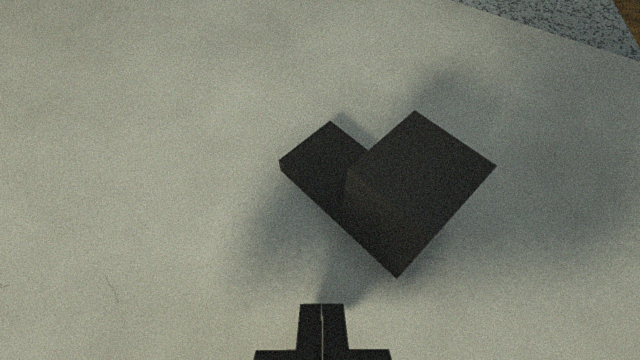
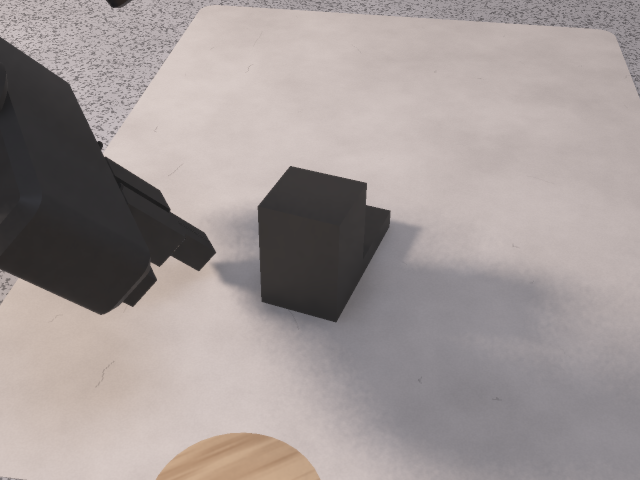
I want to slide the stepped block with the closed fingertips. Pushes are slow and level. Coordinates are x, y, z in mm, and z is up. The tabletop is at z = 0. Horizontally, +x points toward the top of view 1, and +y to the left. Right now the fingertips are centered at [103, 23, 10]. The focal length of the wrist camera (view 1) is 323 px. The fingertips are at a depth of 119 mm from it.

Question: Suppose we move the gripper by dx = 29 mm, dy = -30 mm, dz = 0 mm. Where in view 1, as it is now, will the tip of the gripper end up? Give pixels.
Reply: [395, 241]

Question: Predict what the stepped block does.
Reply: It slides, and turns counterclockwise by about 20° (seen from above).
